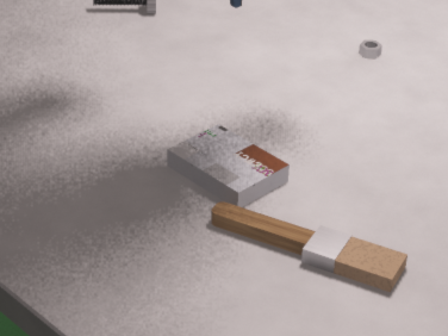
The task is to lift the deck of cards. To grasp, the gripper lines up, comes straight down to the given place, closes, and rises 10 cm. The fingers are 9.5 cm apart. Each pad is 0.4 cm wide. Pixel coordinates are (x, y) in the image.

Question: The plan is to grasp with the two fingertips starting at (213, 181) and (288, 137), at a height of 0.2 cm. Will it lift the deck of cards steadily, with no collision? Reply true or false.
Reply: false
